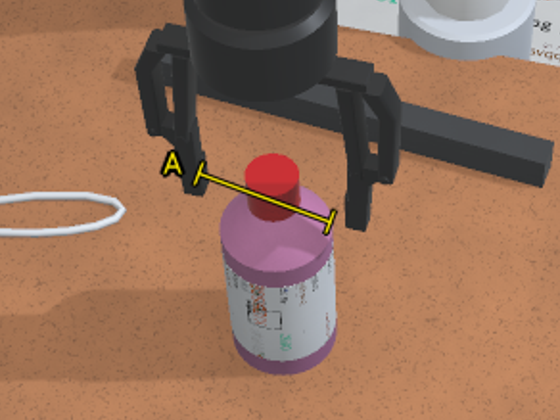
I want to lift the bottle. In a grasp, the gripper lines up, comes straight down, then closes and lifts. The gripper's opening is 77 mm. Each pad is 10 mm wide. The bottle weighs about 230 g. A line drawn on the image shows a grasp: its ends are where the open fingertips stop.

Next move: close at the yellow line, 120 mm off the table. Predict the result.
It's held firmly, and lifts cleanly.
